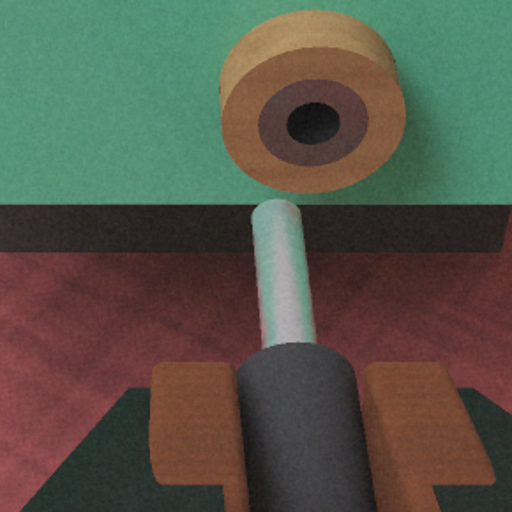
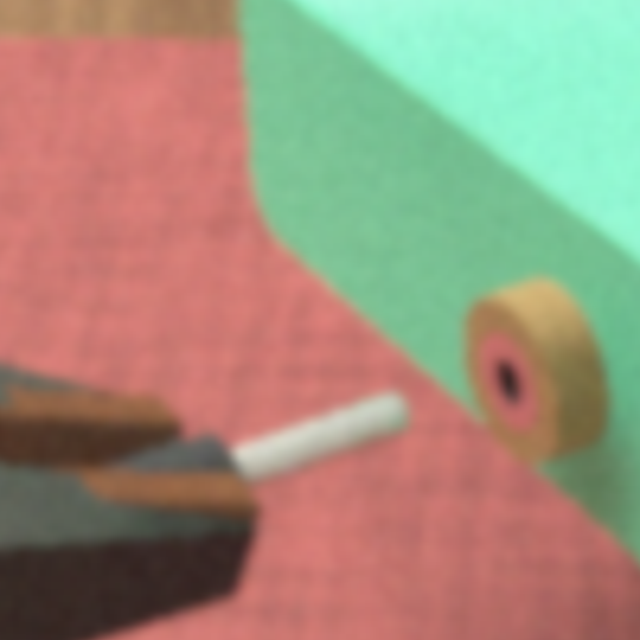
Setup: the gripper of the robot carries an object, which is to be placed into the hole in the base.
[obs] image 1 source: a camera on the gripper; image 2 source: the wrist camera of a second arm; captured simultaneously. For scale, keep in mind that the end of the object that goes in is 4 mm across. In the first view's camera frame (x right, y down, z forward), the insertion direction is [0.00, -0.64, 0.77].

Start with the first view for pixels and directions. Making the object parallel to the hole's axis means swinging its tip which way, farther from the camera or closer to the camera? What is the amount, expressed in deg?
0 deg

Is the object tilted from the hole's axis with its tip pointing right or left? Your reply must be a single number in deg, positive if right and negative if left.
-1

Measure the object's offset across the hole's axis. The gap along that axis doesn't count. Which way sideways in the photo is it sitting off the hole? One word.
left

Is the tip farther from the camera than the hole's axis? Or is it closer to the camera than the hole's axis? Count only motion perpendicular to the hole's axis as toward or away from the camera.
farther

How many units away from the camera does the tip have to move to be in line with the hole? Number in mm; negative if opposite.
-1.6
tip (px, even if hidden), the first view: [275, 212]
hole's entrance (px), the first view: [313, 123]
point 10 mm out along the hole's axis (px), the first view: [323, 200]
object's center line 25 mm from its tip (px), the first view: [302, 466]
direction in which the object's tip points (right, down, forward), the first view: [-0.01, -0.64, 0.76]
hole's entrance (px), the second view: [509, 382]
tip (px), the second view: [402, 413]
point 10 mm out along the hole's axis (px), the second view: [413, 415]
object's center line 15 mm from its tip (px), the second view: [255, 466]
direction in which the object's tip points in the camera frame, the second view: [0.84, -0.35, 0.42]
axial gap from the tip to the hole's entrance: 9.1 mm
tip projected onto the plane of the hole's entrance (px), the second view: [487, 383]
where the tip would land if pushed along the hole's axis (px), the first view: [269, 143]
